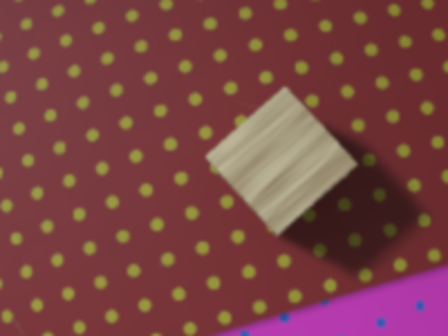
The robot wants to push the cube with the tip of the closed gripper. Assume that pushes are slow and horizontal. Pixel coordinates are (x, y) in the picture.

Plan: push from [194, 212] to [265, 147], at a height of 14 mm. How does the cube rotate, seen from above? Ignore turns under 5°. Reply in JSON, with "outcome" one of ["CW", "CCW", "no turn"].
{"outcome": "CW"}
